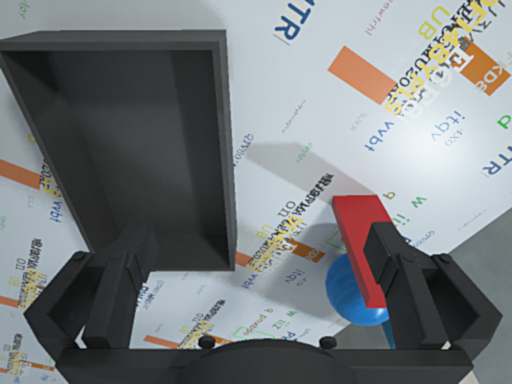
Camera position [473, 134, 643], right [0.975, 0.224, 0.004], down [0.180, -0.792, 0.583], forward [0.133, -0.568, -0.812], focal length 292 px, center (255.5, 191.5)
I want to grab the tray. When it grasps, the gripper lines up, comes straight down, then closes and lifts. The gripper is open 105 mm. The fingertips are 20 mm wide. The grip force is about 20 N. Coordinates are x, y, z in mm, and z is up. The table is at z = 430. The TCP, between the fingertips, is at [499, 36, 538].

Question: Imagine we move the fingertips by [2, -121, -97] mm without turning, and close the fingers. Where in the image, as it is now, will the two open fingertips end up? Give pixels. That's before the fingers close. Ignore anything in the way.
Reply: [180, 253] and [285, 253]

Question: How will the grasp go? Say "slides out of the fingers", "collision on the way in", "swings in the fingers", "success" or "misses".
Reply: misses
